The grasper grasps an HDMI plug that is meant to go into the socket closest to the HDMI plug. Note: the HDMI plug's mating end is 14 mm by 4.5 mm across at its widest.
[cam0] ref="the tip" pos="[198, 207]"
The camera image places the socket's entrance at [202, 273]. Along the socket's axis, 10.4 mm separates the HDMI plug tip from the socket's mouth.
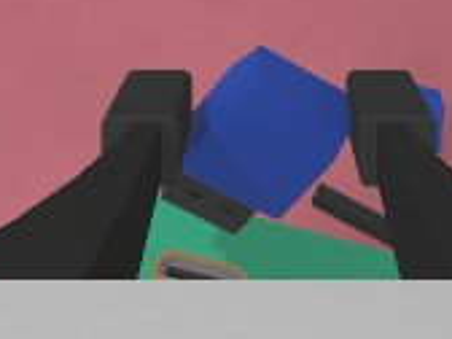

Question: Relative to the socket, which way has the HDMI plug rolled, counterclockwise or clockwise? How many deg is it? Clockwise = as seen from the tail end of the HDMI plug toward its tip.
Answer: 3° counterclockwise
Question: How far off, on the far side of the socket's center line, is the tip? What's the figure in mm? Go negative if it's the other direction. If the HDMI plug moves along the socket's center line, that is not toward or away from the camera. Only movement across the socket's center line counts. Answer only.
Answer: 2.4
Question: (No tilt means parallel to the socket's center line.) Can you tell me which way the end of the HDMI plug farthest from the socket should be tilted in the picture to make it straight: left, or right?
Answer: Left
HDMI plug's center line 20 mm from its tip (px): [267, 129]
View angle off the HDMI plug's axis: 50°
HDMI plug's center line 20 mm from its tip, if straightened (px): [230, 112]
